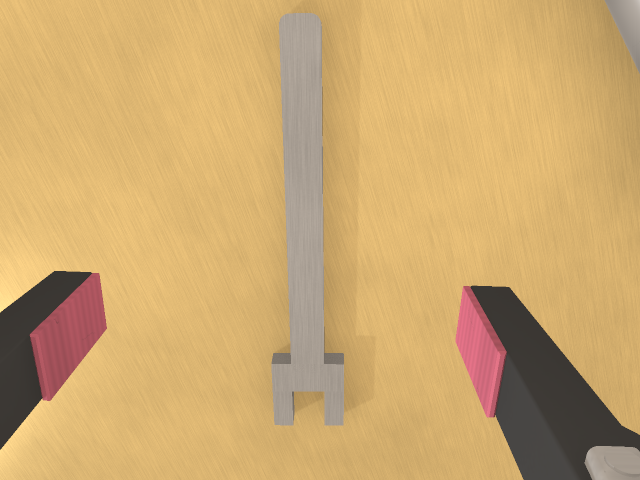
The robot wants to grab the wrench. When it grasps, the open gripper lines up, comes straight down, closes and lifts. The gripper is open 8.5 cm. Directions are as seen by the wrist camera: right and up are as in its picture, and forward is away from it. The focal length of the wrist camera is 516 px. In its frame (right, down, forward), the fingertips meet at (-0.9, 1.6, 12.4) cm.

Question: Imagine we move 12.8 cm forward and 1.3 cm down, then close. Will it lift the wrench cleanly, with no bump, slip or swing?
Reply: Yes.
